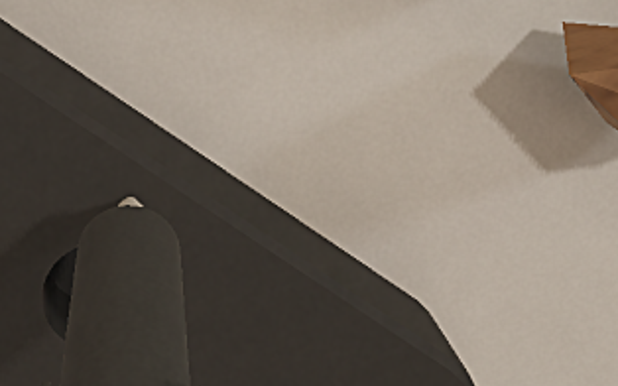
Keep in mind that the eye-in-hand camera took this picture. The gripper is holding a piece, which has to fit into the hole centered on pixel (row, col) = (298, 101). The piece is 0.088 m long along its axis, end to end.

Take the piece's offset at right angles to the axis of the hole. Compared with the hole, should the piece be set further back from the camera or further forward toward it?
Further back
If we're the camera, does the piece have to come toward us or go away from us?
away from us
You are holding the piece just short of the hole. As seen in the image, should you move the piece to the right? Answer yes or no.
No
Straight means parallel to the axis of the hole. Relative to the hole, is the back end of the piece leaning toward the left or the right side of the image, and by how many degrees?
Toward the left side, 3 degrees
